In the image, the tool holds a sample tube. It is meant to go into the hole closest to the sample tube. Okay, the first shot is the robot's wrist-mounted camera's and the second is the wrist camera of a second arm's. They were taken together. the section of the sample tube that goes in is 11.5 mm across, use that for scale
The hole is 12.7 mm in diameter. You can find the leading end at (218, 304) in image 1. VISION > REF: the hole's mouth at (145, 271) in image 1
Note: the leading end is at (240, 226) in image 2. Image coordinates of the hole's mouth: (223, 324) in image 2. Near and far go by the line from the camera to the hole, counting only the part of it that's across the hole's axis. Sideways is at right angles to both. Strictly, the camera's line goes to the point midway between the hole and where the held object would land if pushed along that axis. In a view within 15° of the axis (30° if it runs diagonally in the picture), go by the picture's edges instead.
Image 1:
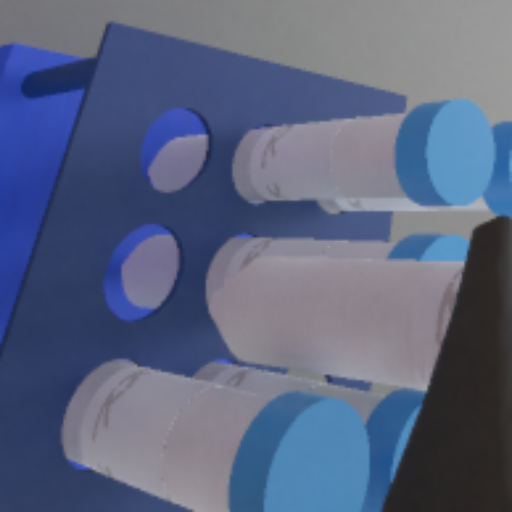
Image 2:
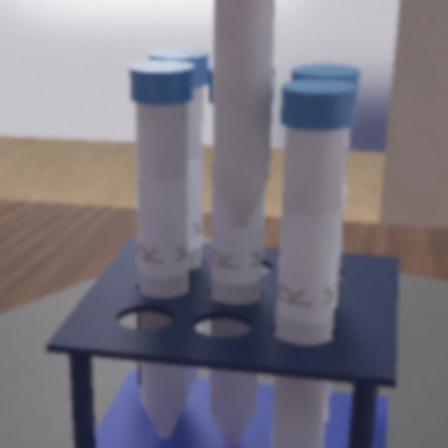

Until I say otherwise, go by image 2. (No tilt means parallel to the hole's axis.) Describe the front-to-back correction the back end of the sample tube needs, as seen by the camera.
Leaning toward the camera
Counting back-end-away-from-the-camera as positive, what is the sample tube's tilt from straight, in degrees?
2 degrees
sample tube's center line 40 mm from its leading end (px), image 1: (415, 321)
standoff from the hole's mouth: 22.0 mm
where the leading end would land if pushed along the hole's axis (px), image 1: (143, 294)
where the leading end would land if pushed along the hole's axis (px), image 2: (237, 324)
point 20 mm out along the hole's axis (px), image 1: (212, 277)
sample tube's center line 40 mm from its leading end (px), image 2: (243, 23)
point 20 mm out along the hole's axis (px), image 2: (224, 236)
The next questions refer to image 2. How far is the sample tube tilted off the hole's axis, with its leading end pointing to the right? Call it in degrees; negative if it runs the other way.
0
